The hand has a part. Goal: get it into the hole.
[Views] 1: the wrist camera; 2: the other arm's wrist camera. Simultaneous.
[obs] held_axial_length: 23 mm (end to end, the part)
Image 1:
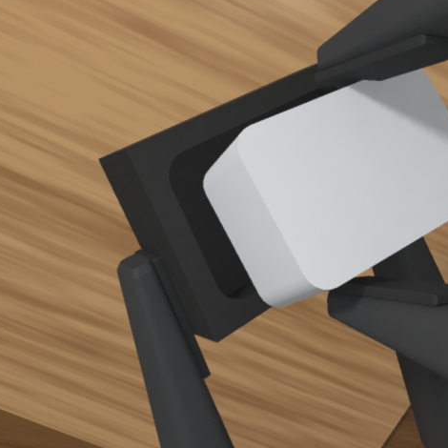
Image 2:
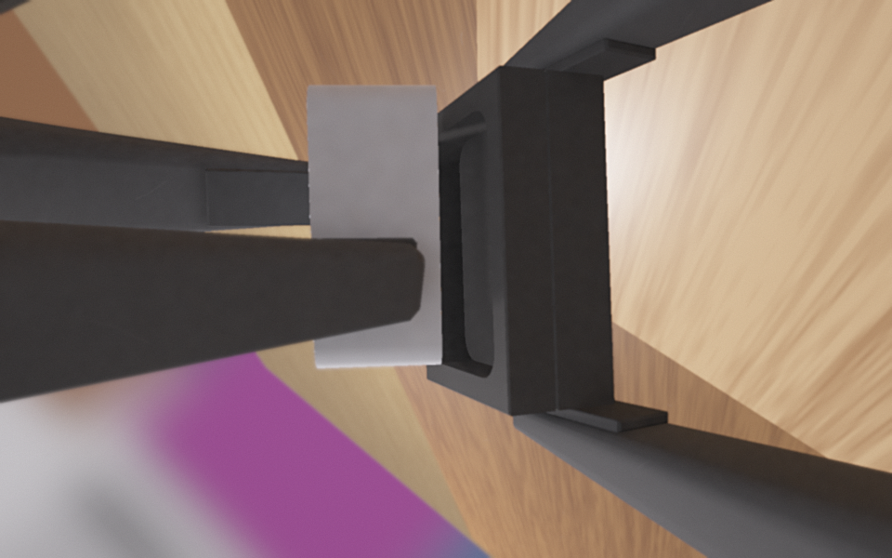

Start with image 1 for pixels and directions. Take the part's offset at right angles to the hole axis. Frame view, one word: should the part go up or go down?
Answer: up

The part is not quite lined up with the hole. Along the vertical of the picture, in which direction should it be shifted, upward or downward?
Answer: Upward

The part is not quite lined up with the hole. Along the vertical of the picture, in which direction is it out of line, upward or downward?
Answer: Downward

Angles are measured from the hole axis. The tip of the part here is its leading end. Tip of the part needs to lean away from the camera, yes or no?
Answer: No

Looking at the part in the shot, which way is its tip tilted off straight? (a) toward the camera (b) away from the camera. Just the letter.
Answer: b

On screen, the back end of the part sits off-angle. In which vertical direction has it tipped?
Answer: Up

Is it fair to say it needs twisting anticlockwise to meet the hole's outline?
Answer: Yes

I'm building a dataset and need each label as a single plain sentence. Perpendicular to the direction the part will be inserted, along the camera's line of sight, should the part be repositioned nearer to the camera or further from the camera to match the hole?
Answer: It should be repositioned nearer to the camera.

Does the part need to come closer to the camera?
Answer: Yes.

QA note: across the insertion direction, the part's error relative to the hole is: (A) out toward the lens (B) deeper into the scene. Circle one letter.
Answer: B

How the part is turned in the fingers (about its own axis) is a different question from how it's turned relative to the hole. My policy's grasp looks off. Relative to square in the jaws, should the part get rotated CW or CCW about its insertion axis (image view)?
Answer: CW

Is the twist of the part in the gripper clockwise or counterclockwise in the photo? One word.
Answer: counterclockwise
